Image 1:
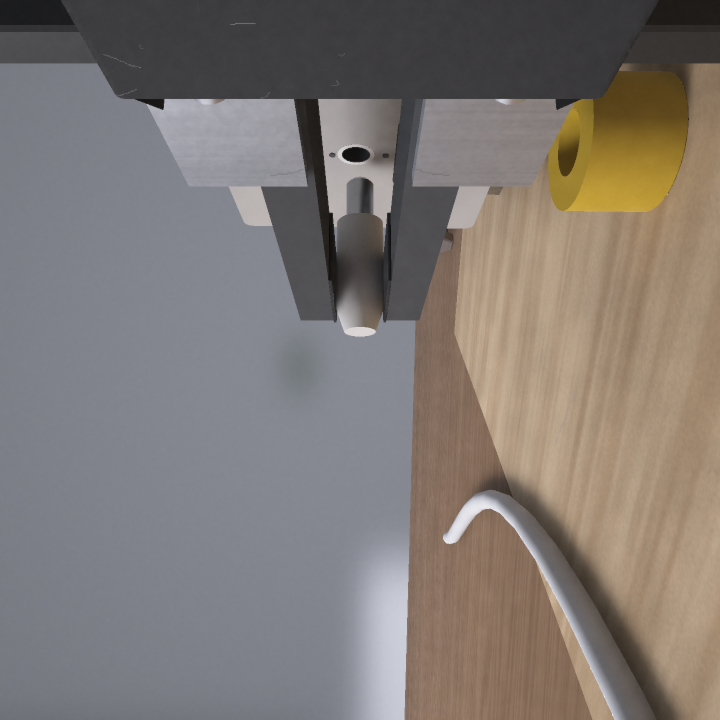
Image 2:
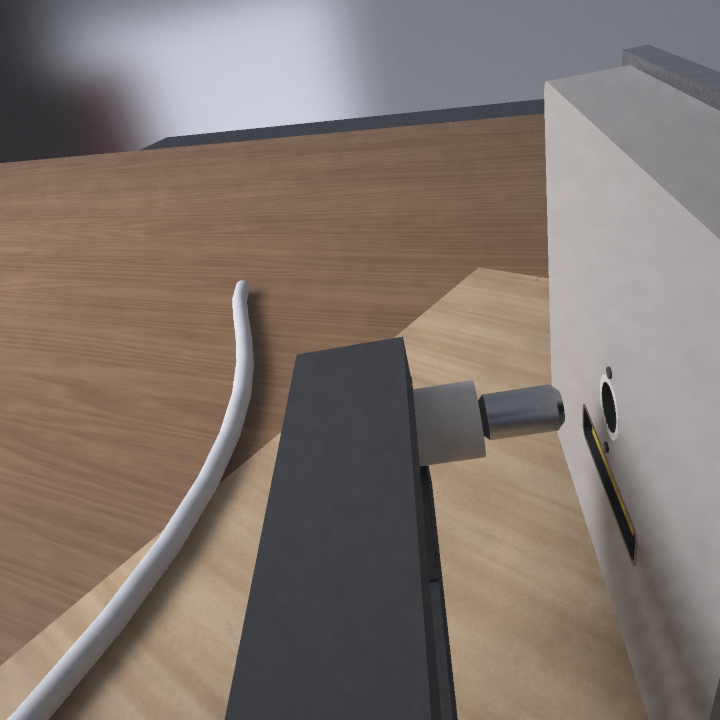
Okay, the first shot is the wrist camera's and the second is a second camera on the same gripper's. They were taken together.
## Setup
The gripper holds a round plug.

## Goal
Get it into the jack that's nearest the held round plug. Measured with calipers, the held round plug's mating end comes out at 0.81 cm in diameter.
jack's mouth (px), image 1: (356, 154)
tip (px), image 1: (360, 181)
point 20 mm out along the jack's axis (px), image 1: (354, 216)
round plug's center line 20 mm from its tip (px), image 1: (360, 242)
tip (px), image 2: (560, 406)
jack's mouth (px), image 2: (609, 407)
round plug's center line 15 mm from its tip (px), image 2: (473, 419)
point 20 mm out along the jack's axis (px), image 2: (486, 420)
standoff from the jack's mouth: 7.1 mm
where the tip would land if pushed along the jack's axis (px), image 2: (603, 401)
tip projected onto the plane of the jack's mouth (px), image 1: (360, 160)
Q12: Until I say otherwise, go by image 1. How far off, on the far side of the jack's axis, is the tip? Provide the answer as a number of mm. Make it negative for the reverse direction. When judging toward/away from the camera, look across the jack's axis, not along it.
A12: 3.1
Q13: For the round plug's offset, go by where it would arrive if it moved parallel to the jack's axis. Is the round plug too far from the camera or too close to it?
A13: Too far from the camera, by 3.1 mm.
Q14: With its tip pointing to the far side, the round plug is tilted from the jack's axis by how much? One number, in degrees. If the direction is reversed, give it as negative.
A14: 2
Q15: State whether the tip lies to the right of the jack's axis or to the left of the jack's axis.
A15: right
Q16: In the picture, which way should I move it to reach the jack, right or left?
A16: left
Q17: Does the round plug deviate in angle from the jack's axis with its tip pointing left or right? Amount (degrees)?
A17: 1 deg left
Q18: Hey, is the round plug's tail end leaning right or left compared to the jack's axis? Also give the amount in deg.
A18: 1 deg right
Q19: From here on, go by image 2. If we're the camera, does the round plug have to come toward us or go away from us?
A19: toward us
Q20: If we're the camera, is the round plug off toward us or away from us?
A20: away from us
